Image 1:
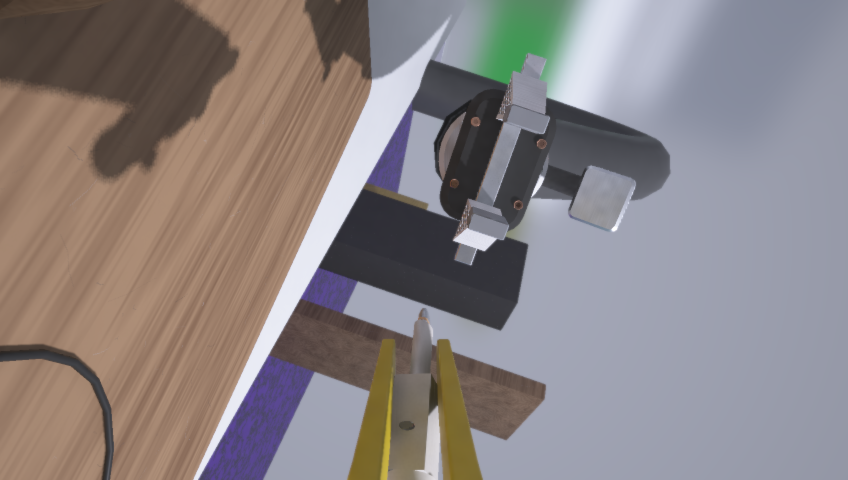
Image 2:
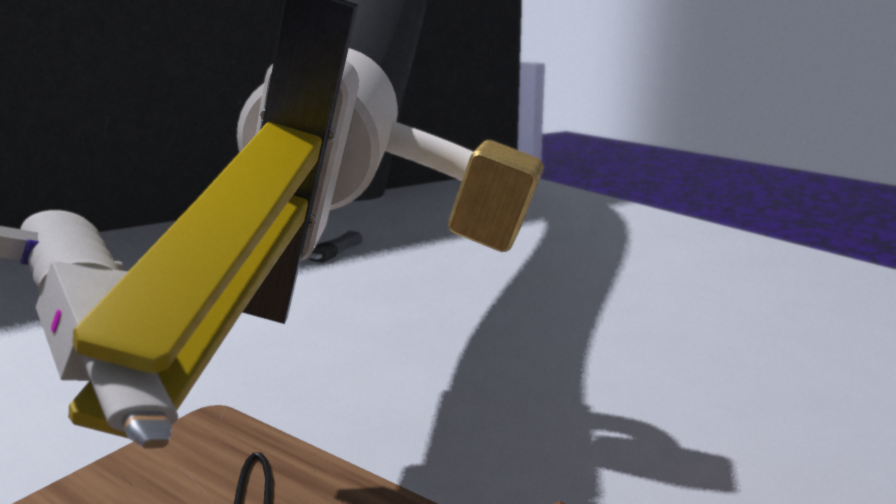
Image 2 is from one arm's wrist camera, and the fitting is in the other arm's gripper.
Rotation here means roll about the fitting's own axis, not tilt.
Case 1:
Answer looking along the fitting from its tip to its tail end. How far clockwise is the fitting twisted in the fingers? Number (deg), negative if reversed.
14
